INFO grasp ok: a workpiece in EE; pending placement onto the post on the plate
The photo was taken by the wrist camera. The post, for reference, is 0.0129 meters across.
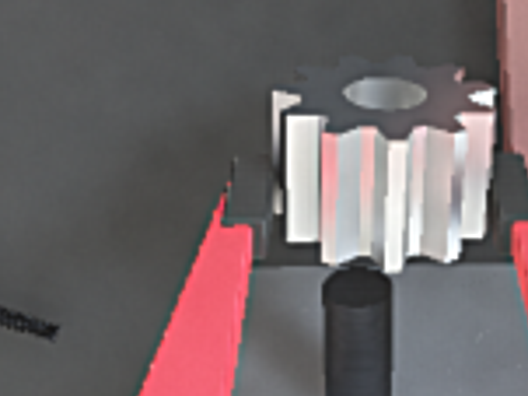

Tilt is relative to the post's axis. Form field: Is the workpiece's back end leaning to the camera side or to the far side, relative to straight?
The back end leans 2° to the far side.

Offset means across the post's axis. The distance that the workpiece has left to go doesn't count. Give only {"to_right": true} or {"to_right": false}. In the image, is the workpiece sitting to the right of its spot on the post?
{"to_right": true}

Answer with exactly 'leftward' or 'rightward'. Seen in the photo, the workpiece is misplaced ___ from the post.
rightward

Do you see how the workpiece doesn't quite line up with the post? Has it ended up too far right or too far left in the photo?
It's ended up too far right.
